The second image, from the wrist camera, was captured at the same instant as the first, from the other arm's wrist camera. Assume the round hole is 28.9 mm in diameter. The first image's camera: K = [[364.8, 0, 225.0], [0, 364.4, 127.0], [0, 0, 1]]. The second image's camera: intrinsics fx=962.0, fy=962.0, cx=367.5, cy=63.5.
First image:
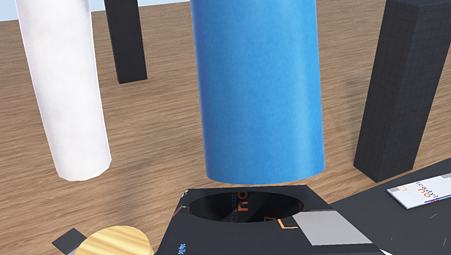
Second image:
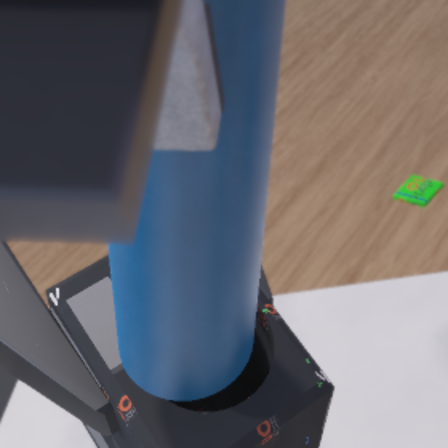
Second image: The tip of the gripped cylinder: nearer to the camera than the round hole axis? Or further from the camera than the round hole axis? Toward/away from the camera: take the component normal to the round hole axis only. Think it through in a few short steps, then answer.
The second image: tip at [186, 337], round hole at [209, 347]
The first image: tip at [264, 168], round hole at [245, 204]
Let g be the gap along the axis, d the offset away from the second image's camera, and s the offset to the right in the second image
s ≈ -5.0 mm
In the second image it looks 2.4 mm out along the axis: 0.4 g + 0.92 d + 0.02 s = 2.4
In the first image it looks 8.6 mm out along the axis: 0.97 g - 0.23 d + 0.12 s = 8.6
Solving: g = 9.2 mm, d = -1.3 mm
Answer: Nearer
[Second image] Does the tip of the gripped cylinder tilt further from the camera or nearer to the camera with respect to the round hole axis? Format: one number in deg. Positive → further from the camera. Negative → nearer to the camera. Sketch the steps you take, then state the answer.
Tip at [186, 337]
50 mm back along its center line: [186, 197]
If it were straight, that would be at [182, 216]
The difference has a component of 19.0 px further from the camera
At about 4.85 px/mm, that's 19.0 / 4.85 = 3.9 mm
Its rear end leans asin(3.9 / 50) = 4° that way, so its tip points nearer to the camera
Answer: -4
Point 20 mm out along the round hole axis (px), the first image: [242, 124]
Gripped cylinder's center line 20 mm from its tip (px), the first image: [258, 86]
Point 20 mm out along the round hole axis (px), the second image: [210, 307]
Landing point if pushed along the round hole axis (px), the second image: [187, 354]
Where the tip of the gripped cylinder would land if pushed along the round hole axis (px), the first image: [265, 205]
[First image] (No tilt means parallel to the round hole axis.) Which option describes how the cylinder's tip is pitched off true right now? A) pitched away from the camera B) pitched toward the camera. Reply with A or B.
A
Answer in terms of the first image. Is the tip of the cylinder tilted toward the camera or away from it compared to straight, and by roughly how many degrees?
Away from the camera, 4°
